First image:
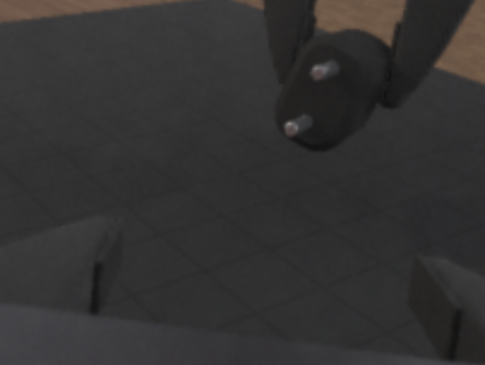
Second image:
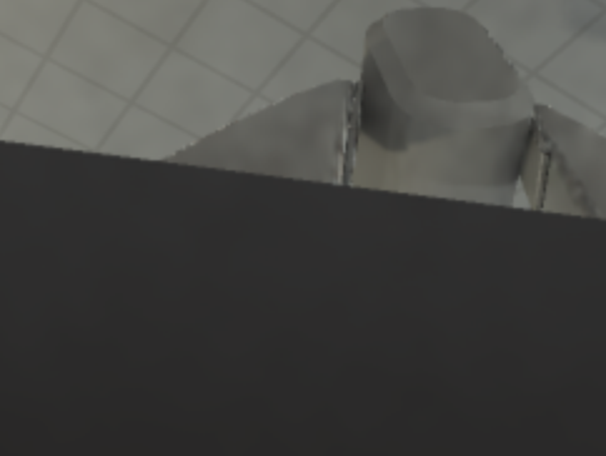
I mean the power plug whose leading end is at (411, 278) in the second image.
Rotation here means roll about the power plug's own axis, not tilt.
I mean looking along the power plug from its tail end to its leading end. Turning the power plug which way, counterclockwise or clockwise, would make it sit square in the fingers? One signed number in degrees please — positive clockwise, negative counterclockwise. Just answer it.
18
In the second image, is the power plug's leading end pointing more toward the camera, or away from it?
Away
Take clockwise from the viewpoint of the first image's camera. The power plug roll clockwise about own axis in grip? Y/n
Yes
